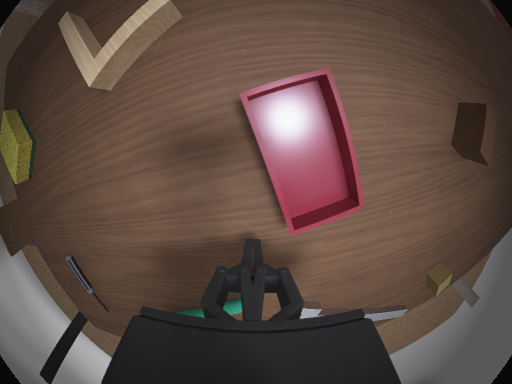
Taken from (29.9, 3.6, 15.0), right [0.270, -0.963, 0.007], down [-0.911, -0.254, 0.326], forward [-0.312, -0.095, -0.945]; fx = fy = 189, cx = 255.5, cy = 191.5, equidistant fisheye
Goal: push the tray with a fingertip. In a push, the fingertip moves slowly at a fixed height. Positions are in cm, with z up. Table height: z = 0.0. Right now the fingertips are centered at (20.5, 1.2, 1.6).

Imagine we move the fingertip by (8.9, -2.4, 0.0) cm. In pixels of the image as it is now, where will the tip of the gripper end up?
(316, 154)

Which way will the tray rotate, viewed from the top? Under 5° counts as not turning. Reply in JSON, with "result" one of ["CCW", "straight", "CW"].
{"result": "CCW"}

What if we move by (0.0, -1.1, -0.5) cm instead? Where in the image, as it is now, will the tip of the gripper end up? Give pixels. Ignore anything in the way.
(264, 246)

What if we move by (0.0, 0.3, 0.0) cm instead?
(249, 246)

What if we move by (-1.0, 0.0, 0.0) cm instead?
(250, 255)
